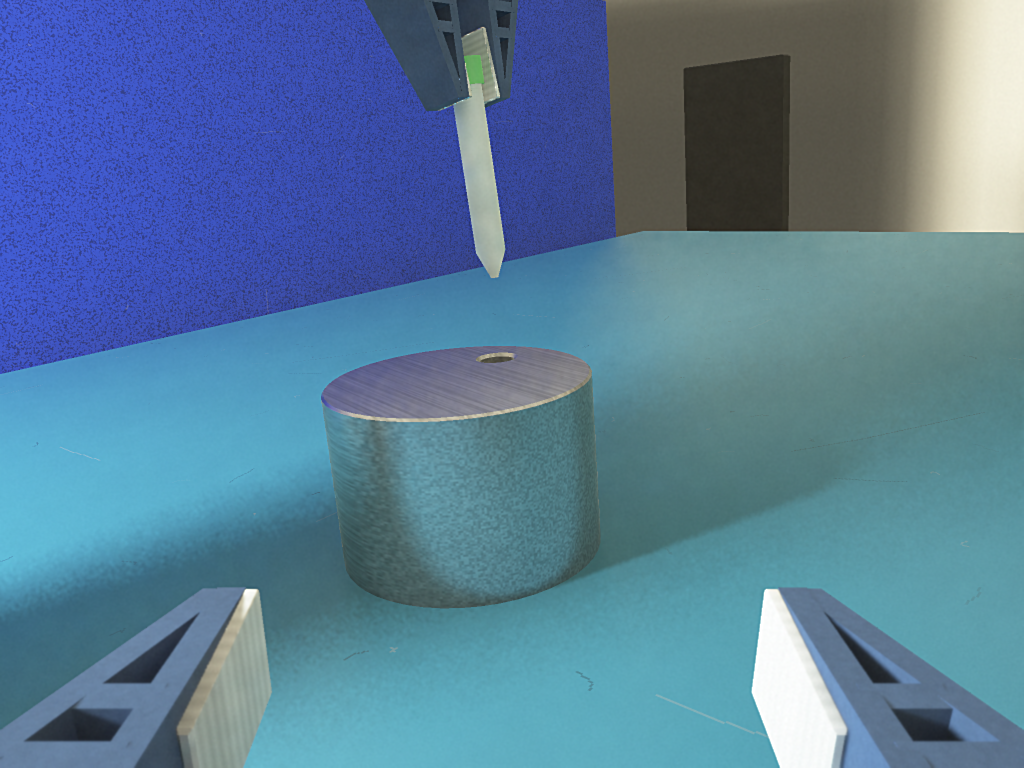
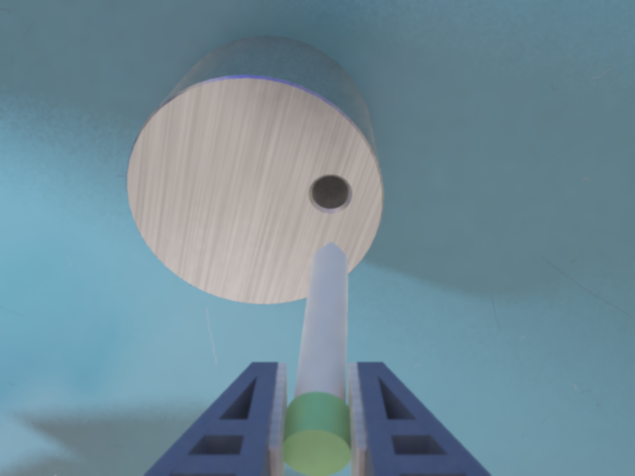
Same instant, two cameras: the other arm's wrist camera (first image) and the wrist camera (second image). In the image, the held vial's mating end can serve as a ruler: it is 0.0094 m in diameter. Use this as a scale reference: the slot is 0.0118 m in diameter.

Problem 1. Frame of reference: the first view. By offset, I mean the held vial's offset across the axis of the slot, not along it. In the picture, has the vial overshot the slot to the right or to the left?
It has overshot to the right.
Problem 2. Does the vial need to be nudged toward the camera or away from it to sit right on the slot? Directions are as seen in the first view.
Away from it
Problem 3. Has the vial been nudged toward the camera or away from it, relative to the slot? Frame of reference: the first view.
Toward it
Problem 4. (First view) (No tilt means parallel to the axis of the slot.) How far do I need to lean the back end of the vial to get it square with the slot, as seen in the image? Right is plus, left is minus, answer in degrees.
3.8°
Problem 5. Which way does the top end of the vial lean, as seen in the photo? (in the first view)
Left
